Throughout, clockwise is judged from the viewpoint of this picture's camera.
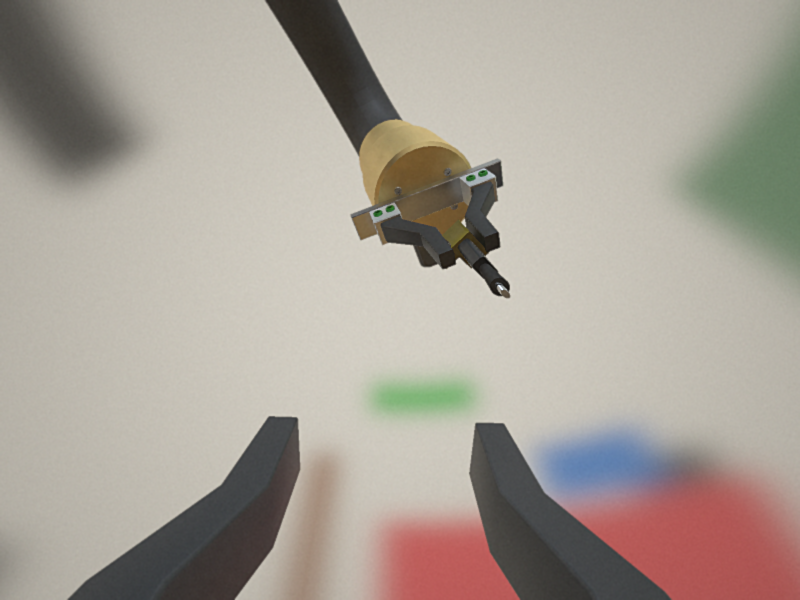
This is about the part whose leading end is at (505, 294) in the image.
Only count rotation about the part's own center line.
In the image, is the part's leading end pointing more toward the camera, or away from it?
toward

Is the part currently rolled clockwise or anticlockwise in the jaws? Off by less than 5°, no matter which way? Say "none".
anticlockwise

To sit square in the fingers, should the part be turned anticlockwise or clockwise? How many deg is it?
27.3° clockwise
